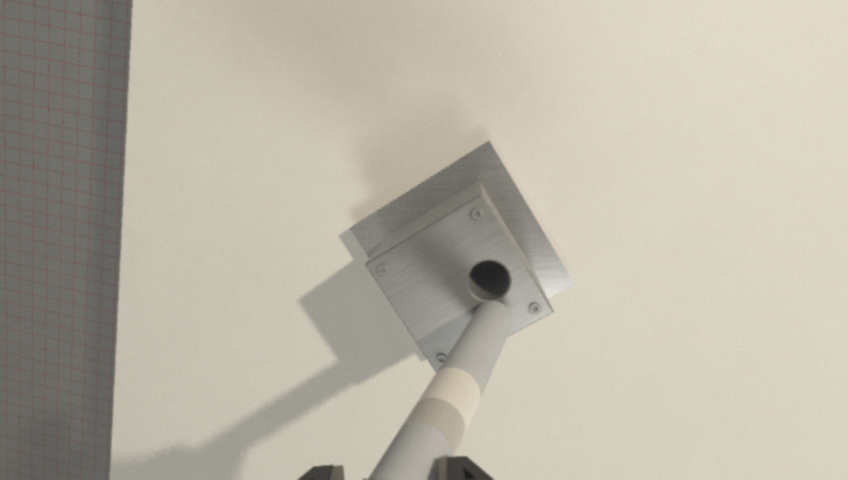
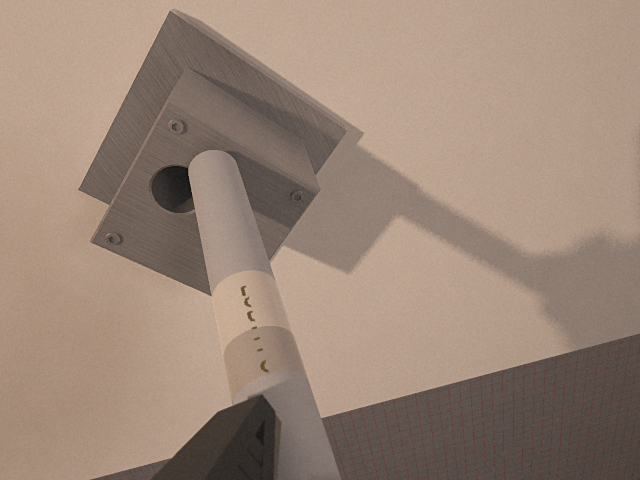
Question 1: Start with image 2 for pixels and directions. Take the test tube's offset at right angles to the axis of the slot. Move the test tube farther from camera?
Yes

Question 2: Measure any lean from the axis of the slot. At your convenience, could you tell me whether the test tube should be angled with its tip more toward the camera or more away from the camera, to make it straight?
Away

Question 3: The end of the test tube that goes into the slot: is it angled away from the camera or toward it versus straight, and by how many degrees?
Toward the camera, 9°

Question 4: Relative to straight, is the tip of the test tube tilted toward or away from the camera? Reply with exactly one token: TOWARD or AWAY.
TOWARD

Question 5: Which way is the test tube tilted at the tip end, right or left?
Left

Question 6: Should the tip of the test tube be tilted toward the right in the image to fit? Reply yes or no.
yes

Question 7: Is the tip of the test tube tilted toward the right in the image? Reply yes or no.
no

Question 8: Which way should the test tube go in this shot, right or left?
It should go left.

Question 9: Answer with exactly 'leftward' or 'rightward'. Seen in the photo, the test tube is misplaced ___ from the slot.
rightward
